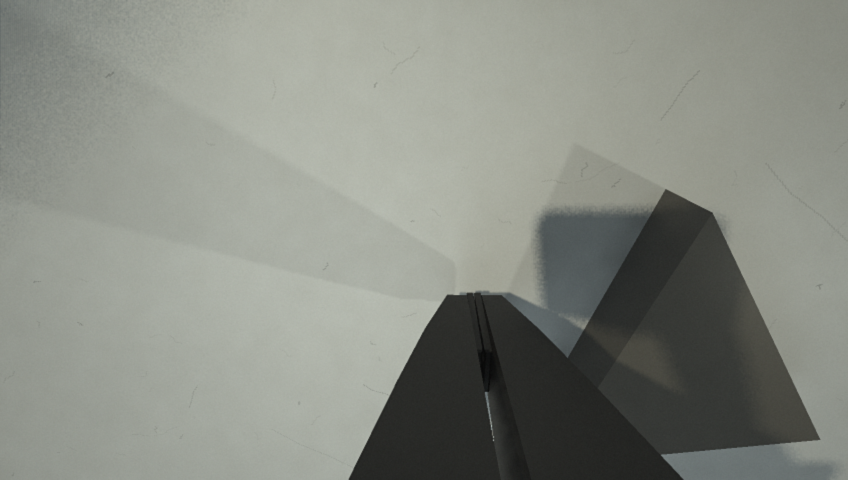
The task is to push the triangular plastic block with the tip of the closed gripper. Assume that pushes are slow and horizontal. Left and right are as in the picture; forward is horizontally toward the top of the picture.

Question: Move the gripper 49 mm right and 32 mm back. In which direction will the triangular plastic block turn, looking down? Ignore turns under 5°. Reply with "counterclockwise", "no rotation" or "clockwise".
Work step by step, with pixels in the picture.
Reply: The push goes from [472, 310] to [642, 409].
In the picture, it goes mostly right.
The center of mass is at [669, 365]. Projected to the push's height, it's at [665, 361].
The push's line passes below the center of mass.
Pushing right, below the center of mass, turns it counterclockwise.
Answer: counterclockwise

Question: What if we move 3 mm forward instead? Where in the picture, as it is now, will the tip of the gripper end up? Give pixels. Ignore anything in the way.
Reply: [473, 299]

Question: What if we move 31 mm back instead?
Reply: [466, 401]
